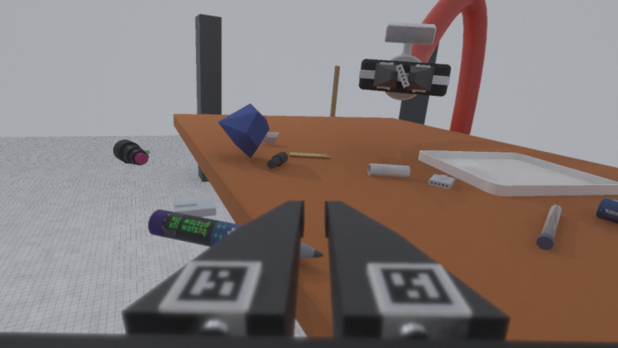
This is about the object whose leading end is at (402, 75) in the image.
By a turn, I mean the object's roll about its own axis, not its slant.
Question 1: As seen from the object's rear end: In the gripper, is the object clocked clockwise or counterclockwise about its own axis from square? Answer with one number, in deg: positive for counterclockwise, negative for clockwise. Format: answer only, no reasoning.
-29
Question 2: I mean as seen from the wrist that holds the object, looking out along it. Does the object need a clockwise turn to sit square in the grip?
No
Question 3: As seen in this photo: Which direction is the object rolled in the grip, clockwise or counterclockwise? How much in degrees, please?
Counterclockwise, 29°
